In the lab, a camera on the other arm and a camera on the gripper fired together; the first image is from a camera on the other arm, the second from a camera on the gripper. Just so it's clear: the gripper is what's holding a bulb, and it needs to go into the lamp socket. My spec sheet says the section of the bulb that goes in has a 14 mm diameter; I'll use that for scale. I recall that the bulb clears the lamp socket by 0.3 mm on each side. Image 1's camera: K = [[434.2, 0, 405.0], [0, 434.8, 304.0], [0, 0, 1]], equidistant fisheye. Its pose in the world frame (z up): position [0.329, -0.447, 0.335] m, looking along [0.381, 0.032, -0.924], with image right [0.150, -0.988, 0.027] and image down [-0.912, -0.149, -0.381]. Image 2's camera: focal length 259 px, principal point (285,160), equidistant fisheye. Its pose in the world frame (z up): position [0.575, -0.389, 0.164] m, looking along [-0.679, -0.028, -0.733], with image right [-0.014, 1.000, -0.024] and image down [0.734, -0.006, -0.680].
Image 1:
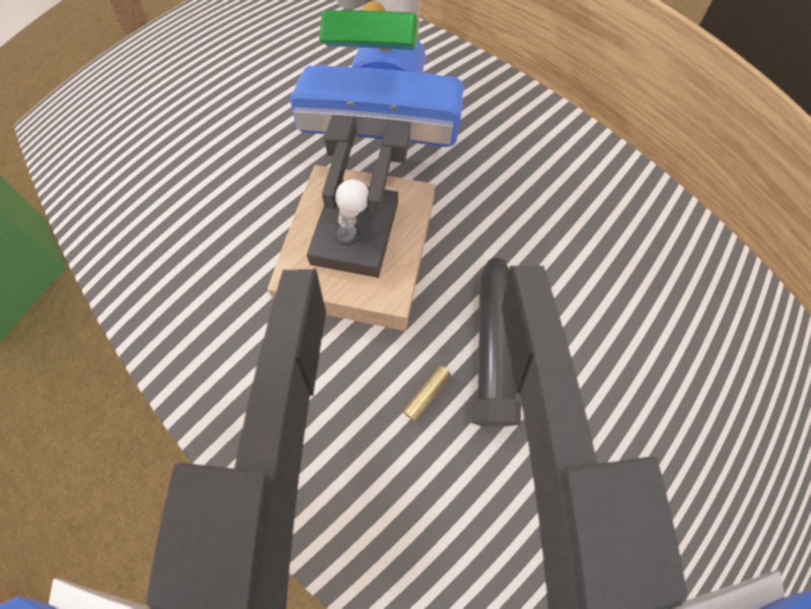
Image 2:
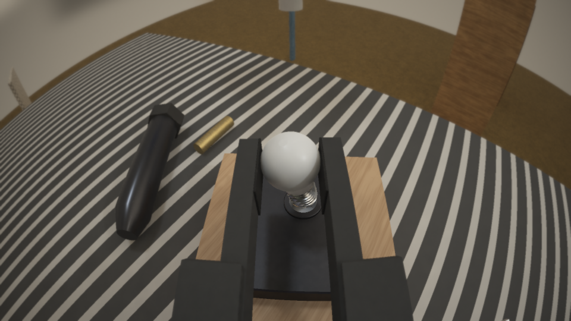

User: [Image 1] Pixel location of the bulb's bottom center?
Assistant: (346,221)
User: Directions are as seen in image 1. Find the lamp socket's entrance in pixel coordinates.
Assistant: (346,232)
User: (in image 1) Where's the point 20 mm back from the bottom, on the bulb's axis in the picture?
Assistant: (350,204)
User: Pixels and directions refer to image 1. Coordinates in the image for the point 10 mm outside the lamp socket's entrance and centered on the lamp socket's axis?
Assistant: (345,225)
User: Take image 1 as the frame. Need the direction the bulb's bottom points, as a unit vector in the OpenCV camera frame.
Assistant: [-0.25, 0.43, 0.87]
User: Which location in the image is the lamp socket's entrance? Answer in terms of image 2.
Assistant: (303,200)
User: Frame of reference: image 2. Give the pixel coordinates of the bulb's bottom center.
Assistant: (303,196)
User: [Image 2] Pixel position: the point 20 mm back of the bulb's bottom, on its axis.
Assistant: (295,174)
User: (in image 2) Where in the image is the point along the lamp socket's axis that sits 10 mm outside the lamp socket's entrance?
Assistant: (303,189)
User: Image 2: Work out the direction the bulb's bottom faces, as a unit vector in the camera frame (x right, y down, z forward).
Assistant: [0.24, 0.58, 0.78]
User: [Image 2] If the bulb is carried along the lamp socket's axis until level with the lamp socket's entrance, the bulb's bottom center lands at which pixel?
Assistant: (303,206)
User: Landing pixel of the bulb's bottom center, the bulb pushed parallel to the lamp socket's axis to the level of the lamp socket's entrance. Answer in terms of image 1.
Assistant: (347,228)
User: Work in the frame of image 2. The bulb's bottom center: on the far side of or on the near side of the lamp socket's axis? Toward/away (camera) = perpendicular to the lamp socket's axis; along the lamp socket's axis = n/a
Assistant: near side
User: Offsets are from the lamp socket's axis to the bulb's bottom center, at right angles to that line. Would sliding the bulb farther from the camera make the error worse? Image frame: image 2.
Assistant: No
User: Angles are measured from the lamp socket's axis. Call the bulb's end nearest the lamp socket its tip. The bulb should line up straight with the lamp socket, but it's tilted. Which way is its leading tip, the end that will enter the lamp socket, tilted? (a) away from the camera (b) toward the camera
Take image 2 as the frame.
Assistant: a
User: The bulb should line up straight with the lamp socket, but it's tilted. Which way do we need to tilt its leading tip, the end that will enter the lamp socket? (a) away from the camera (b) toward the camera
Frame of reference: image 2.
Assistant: b
